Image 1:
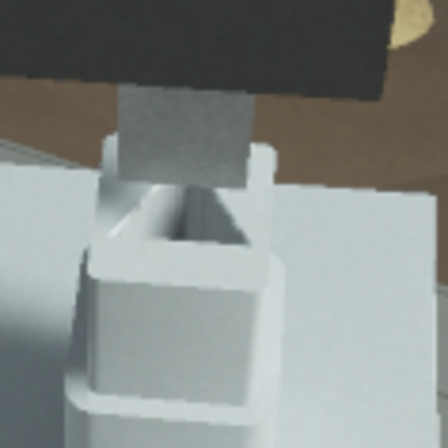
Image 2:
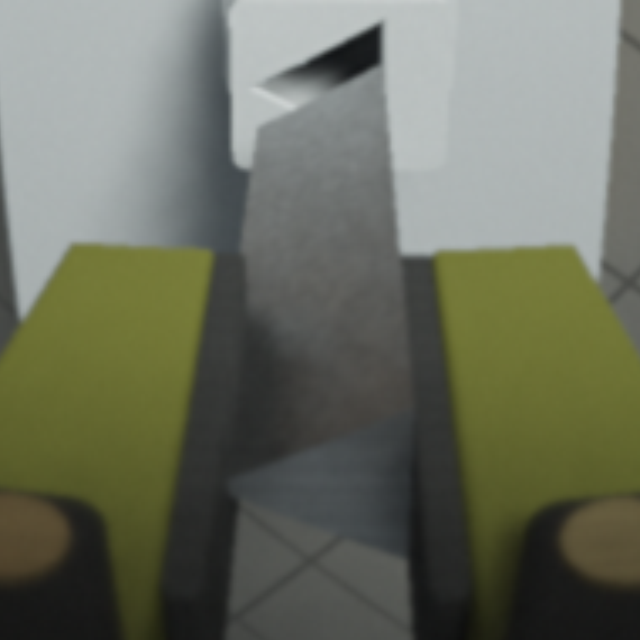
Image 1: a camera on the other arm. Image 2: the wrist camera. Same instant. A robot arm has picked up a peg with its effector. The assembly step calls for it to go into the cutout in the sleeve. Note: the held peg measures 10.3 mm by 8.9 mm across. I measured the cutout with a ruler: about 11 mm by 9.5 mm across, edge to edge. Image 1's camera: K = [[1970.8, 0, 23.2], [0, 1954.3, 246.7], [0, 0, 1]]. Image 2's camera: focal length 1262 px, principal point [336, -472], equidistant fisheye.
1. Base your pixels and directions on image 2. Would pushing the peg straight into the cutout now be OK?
Yes. It's lined up and straight, so guide it straight in.
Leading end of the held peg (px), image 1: [184, 158]
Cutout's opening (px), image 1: [183, 210]
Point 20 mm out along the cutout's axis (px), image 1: [193, 34]
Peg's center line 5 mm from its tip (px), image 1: [186, 115]
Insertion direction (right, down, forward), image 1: [0.02, 0.65, 0.76]
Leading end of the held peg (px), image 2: [340, 127]
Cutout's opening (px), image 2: [339, 88]
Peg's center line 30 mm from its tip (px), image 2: [342, 385]
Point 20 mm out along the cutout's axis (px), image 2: [340, 222]
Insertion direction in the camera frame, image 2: [0.00, 0.00, 1.00]
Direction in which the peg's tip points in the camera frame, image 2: [0.00, 0.00, 1.00]
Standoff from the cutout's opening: 6.3 mm
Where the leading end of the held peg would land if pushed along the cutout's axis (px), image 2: [340, 90]
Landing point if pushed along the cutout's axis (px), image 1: [181, 210]
